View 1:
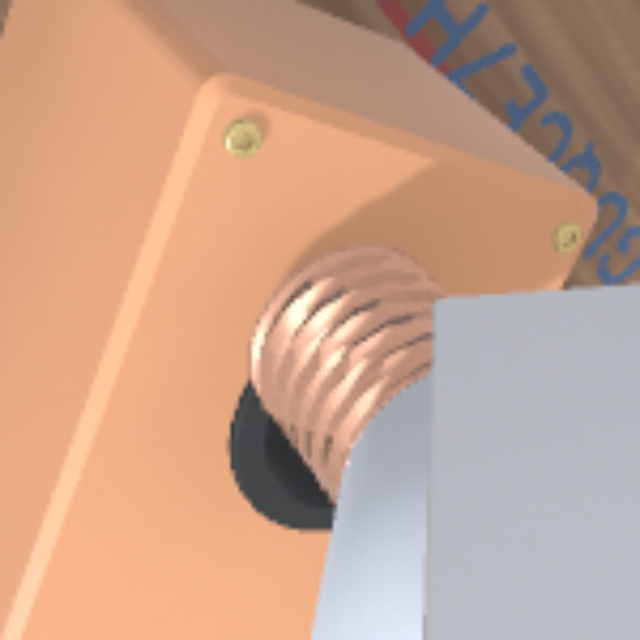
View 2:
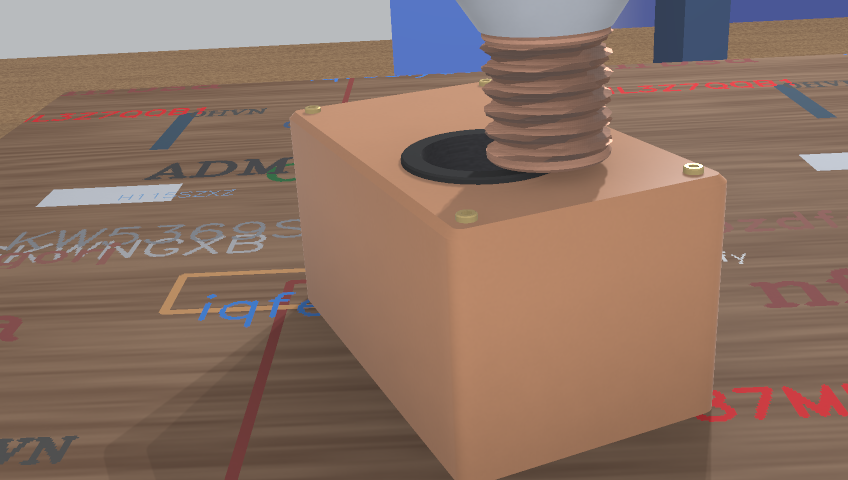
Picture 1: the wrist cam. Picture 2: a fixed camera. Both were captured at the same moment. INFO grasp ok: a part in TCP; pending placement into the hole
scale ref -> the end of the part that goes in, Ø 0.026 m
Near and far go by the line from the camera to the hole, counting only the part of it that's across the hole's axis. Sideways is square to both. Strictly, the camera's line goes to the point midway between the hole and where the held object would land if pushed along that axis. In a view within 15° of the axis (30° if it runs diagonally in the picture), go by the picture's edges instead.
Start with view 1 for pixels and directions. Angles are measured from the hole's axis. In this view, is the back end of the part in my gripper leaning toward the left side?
Yes

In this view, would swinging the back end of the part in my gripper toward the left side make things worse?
Yes

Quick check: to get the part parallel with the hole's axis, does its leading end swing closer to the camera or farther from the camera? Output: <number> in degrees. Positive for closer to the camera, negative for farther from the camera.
-1

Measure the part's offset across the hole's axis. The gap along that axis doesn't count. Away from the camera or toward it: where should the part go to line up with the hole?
Away from it

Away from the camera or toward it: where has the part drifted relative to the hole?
Toward it
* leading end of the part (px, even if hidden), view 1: [341, 335]
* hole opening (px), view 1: [357, 423]
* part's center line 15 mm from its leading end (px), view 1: [399, 405]
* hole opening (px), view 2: [483, 151]
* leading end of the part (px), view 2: [548, 155]
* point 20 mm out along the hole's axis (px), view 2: [480, 56]
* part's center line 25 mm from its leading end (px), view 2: [545, 31]
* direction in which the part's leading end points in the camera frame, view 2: [0.07, 0.94, 0.35]
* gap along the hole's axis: 0.6 mm
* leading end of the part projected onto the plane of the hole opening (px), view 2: [548, 158]
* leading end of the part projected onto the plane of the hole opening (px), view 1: [338, 332]
